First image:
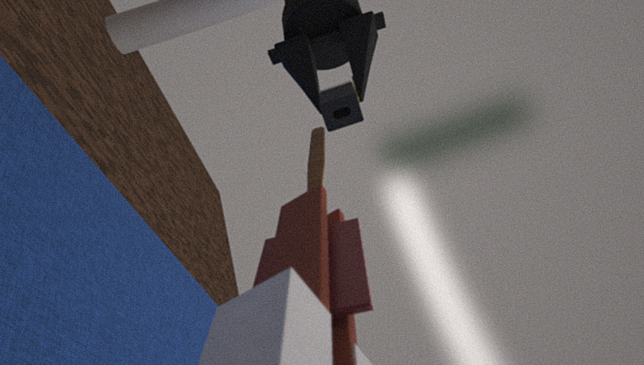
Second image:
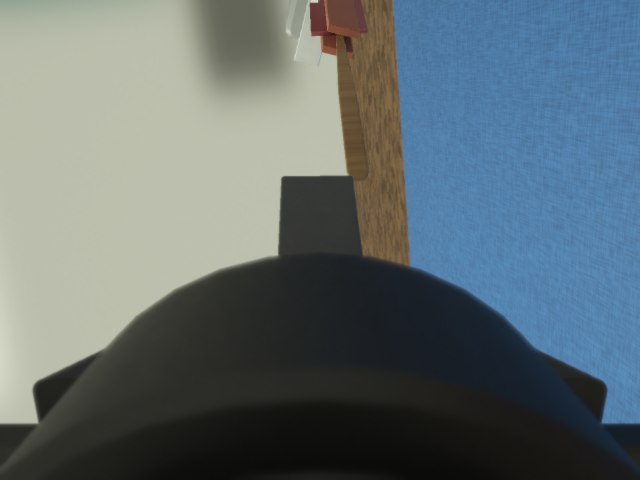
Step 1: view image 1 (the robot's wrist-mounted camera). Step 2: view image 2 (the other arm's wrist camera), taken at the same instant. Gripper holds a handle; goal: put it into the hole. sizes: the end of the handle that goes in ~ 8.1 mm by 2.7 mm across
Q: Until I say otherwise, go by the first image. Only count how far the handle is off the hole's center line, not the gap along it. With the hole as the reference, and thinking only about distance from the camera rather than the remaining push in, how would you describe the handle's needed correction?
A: Closer to the camera

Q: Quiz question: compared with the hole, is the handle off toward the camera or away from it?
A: Away from it

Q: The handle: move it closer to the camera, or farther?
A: Closer

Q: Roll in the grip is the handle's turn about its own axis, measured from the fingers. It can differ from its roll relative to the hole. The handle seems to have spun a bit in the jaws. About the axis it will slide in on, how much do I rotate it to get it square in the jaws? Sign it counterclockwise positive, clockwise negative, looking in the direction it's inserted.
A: 18°

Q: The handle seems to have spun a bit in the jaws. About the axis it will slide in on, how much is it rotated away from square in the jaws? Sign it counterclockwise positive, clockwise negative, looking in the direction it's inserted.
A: -18°

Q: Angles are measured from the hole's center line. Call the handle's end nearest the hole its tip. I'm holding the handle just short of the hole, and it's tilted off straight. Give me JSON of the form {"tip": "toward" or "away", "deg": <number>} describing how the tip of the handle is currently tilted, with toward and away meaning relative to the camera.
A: {"tip": "away", "deg": 2}

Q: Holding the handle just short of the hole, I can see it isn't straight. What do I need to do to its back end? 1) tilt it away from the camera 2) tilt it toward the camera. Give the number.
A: 1

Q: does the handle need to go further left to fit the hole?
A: no
